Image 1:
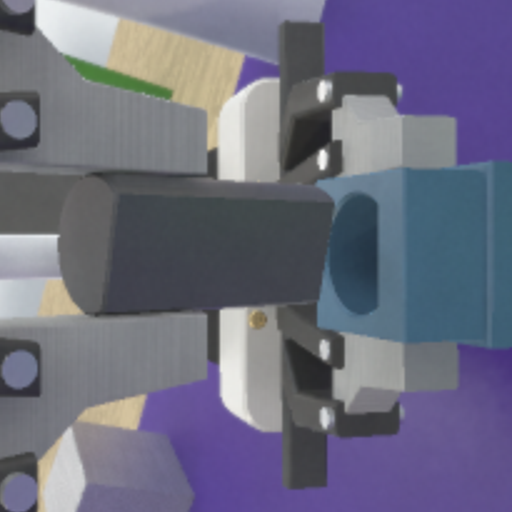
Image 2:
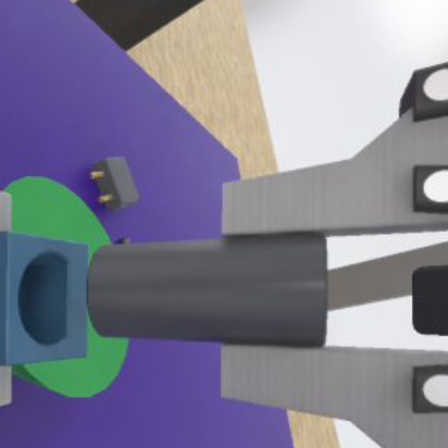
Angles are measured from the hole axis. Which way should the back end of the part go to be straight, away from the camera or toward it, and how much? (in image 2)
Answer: Toward the camera, 14.6 degrees.
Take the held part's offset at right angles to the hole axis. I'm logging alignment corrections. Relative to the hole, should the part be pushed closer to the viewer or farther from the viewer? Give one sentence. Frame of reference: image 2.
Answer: It should be pushed closer to the viewer.
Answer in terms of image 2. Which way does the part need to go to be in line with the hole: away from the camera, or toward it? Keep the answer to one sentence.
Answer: It needs to go toward the camera.
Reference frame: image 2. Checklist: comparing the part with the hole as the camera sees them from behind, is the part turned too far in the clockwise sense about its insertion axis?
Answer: Yes
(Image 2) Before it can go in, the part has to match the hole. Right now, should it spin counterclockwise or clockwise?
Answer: counterclockwise
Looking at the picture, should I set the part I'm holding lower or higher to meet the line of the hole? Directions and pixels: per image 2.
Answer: lower
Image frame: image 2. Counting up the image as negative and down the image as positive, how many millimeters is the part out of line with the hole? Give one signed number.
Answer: -2 mm
